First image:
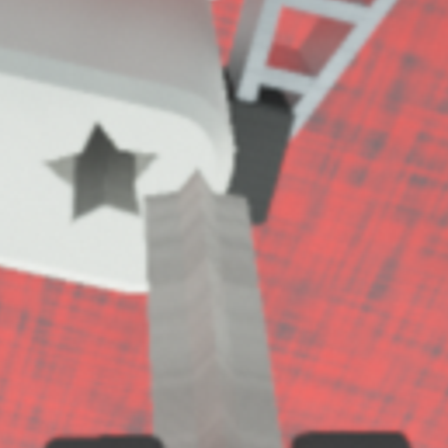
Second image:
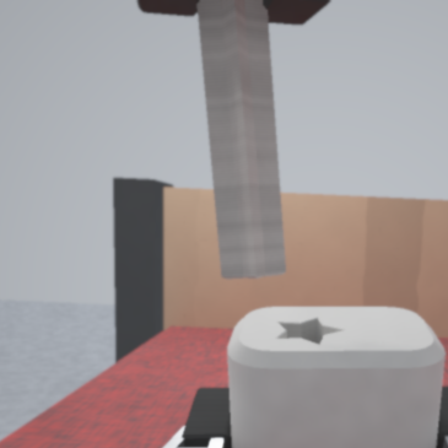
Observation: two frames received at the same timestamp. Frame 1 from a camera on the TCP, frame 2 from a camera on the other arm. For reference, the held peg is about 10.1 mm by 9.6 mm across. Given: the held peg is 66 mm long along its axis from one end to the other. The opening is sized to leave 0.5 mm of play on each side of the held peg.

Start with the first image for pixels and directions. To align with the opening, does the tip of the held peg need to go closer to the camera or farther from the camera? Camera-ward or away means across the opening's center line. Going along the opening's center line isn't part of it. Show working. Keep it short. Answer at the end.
The first image: tip at (193, 207), opening at (102, 175)
The second image: tip at (253, 276), opening at (307, 329)
Let g be the gap along the axis, d the offset away from the first image's camera, and s the offset to the right in the first image
s ≈ 9.3 mm
In the first image it looks 2.6 mm out along the axis: 0.42 g + 0.91 d - 0.07 s = 2.6
In the second image it looks 8.6 mm out along the axis: 0.93 g + 0.37 d - 0.1 s = 8.6
Solving: g = 10.8 mm, d = -1.4 mm
Answer: farther
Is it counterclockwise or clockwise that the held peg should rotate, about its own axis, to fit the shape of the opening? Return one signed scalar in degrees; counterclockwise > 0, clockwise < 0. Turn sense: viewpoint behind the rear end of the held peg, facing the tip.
+7
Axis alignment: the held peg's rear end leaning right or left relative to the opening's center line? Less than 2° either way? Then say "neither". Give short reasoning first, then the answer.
Tip at (193, 207)
30 mm back along its center line: (214, 432)
If it were straight, that would be at (206, 375)
The difference has a component of 8.3 px right
At about 12.54 px/mm, that's 8.3 / 12.54 = 0.7 mm
Its rear end leans asin(0.7 / 30) = 1° that way, so its tip points left
Answer: neither
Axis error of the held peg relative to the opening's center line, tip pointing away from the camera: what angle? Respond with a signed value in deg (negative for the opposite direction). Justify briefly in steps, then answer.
If it were straight, the held peg would be seen about 26° from end-on
It's seen about 37° from end-on
Its rear end leans 37 - 26 = 11° farther from the camera, so its tip points closer to the camera
Answer: -11
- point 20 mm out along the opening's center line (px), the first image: (96, 265)
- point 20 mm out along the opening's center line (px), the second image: (307, 215)
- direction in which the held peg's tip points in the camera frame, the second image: [0.06, 0.99, 0.13]
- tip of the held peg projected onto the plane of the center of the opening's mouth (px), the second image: (255, 338)
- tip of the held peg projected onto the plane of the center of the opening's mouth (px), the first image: (189, 163)
